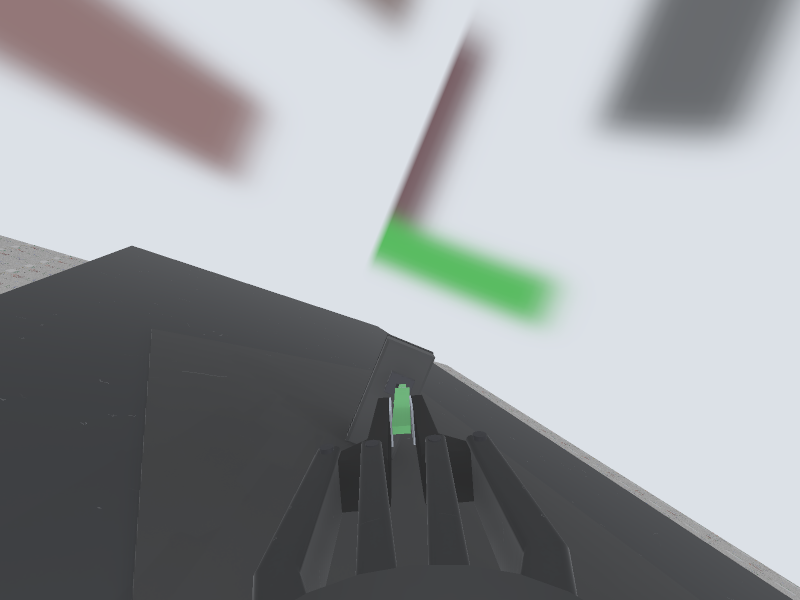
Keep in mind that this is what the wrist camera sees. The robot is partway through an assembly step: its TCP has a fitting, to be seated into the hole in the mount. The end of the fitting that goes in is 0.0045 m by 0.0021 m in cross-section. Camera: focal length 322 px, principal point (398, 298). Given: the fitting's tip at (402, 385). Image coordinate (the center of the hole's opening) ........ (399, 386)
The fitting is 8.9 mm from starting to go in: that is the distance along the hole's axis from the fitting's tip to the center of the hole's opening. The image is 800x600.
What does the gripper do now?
Tilt the fitting's tail end 2 degrees to the right, pivoting on its tip. Roll it 27 degrees clockwise, as seen from its tail end. Move the fitting 2 mm to the left and 3 mm further from the camera. Then push it straight in.

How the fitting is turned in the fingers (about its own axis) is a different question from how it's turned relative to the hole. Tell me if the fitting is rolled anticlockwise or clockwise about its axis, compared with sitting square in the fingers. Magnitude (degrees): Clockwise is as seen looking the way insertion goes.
Unclear from this view: probably between 24 degrees clockwise and 12 degrees anticlockwise. I'd look again from closer, or from another side.

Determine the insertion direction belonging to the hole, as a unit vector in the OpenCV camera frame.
[-0.02, -0.02, 1.00]

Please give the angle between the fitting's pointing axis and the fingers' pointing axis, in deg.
2 degrees

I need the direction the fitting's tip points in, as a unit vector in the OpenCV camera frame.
[0.02, -0.03, 1.00]

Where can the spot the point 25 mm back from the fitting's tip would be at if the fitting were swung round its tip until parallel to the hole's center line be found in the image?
(403, 398)

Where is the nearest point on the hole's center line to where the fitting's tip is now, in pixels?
(399, 390)

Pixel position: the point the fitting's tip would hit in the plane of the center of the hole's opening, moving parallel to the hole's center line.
(402, 381)
